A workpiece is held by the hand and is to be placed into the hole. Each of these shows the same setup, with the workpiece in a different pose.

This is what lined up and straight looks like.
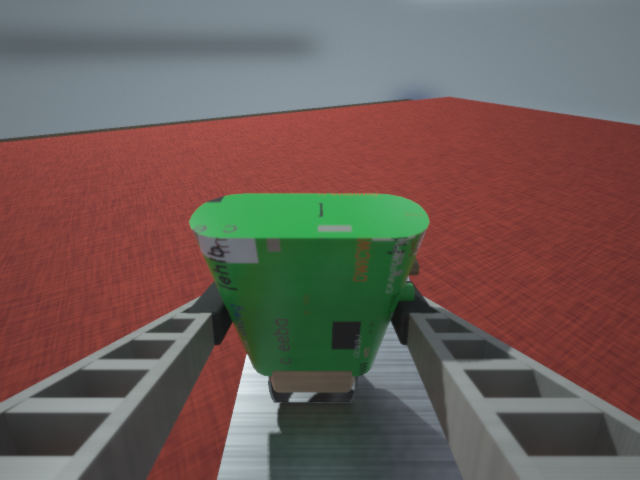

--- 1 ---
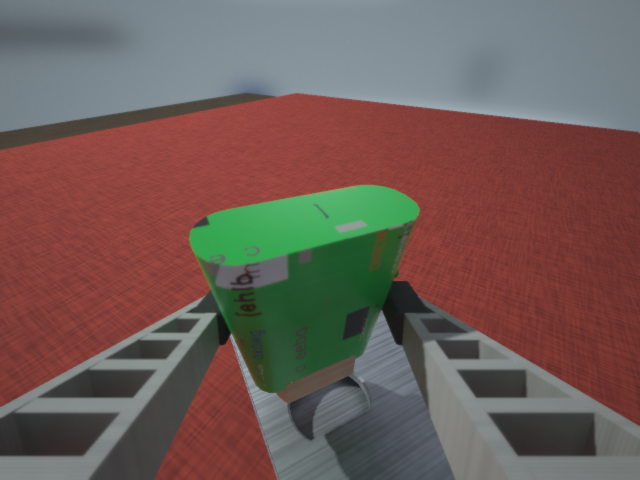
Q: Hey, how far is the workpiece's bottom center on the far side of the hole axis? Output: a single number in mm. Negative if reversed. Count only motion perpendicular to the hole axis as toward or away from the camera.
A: 2

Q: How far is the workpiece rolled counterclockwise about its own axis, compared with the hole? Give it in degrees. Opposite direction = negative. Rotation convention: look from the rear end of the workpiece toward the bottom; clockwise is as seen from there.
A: -1.2

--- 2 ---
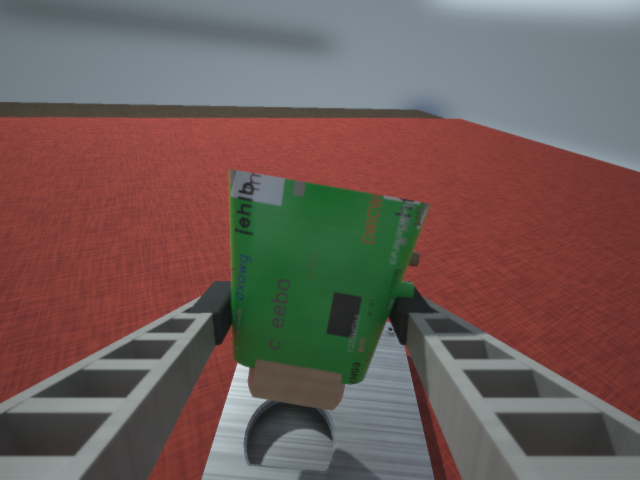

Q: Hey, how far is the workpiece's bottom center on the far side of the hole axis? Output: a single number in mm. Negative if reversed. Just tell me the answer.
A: 4

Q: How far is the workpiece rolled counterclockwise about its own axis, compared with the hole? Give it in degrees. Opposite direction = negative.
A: -1.9
